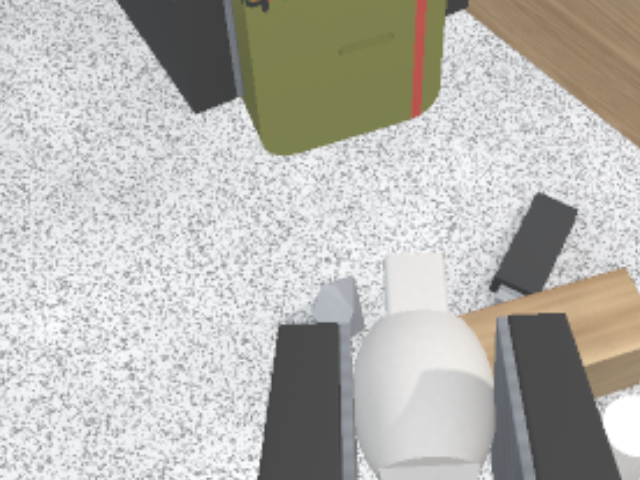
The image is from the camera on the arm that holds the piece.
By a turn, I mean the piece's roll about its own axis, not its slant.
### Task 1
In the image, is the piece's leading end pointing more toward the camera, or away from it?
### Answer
Away
